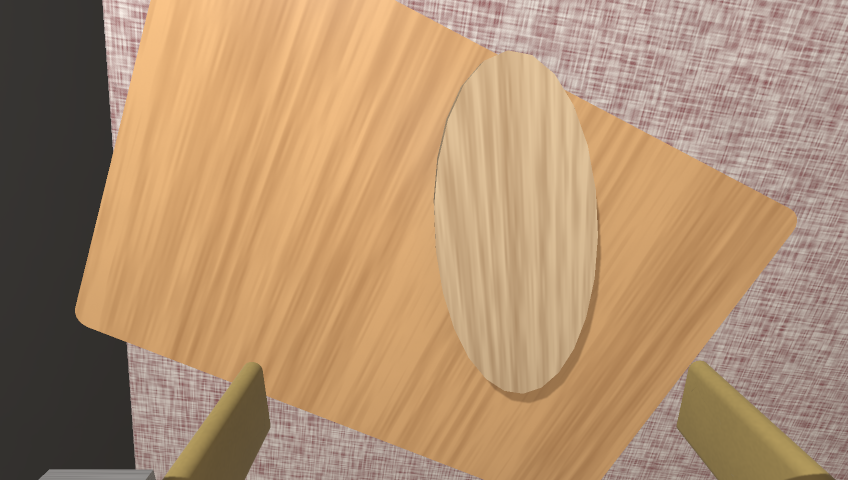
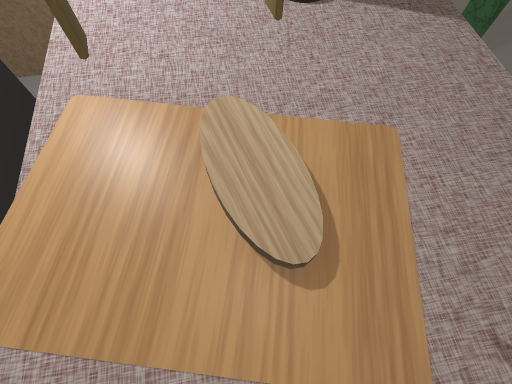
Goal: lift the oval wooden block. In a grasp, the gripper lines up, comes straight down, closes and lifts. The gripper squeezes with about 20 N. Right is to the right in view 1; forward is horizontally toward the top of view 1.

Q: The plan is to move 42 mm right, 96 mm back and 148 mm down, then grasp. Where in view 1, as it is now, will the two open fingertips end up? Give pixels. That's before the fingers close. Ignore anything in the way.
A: (436, 369) and (582, 369)

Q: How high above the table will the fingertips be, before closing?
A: 10 mm

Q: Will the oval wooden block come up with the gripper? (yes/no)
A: no

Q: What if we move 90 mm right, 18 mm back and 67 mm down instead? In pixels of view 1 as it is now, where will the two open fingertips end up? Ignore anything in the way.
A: (563, 324) and (802, 323)
